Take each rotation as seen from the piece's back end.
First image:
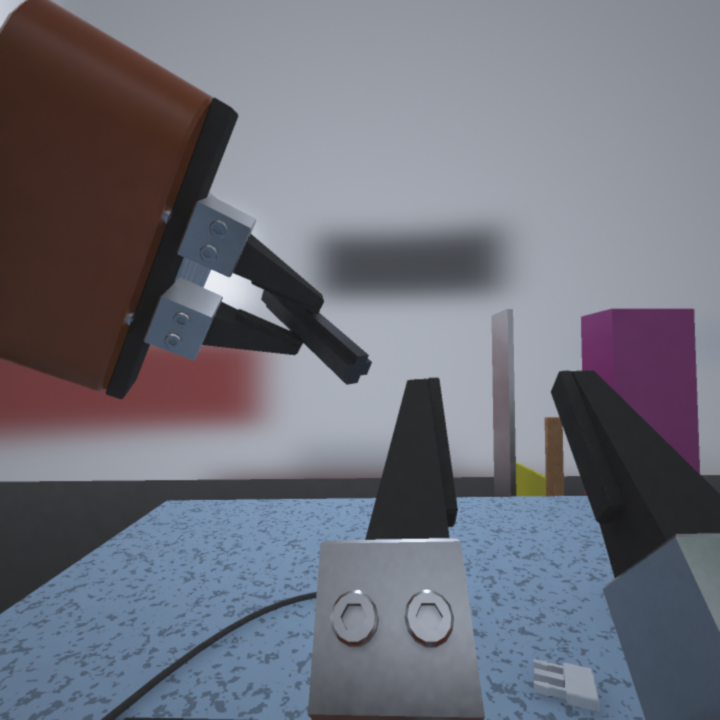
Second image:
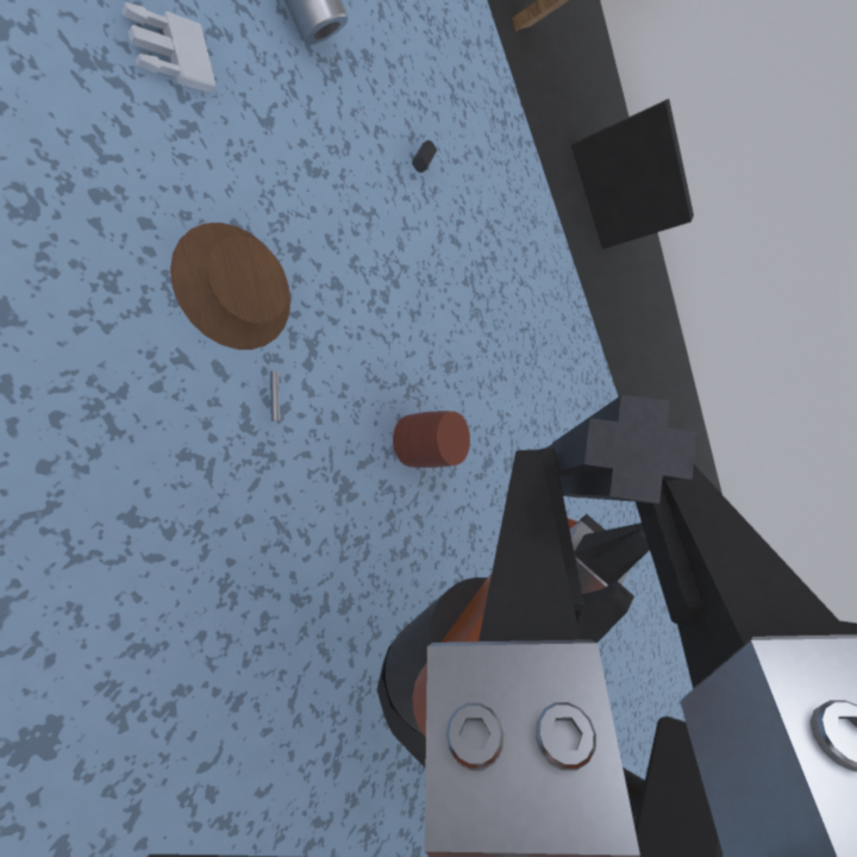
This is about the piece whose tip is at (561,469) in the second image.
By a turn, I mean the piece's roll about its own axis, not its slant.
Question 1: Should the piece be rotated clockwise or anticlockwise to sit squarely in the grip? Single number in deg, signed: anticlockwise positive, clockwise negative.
11
